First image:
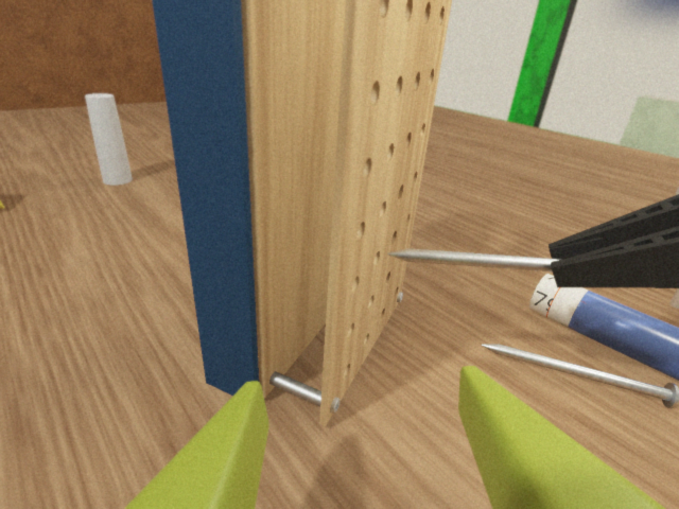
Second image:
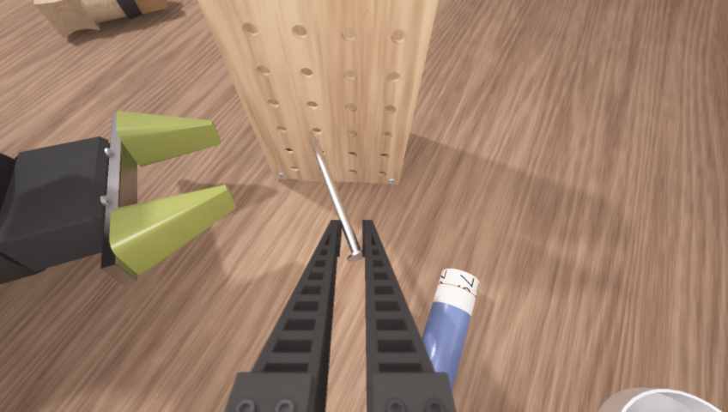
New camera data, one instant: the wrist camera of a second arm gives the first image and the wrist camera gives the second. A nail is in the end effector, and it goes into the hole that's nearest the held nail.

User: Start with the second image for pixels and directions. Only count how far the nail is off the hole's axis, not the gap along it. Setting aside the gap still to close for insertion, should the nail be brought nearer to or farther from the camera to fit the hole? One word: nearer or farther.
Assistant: farther
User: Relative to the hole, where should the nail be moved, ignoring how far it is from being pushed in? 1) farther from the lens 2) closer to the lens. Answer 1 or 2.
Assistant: 1
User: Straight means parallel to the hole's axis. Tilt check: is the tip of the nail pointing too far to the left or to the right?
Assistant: left
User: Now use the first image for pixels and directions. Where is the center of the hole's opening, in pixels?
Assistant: (376, 258)
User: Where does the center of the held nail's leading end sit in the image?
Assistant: (387, 253)
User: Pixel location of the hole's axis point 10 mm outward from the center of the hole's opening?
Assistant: (403, 266)
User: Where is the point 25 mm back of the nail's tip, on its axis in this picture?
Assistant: (459, 258)
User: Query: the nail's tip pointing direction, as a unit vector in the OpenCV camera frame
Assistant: [-1.00, -0.07, 0.00]
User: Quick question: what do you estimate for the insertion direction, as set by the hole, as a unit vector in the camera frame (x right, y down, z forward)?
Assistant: [-0.90, -0.26, 0.35]
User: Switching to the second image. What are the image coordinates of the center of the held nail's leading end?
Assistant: (310, 131)
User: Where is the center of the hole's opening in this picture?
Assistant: (316, 131)
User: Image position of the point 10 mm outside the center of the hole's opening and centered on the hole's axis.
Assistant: (314, 146)
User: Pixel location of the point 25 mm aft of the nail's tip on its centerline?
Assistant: (324, 168)
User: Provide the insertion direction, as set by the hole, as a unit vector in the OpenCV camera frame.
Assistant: [0.06, -0.88, 0.47]
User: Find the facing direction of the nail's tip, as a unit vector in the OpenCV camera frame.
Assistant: [-0.35, -0.83, 0.43]
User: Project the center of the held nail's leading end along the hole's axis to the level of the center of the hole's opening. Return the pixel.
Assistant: (311, 125)
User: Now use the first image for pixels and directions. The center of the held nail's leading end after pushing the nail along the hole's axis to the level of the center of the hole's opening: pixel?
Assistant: (375, 250)
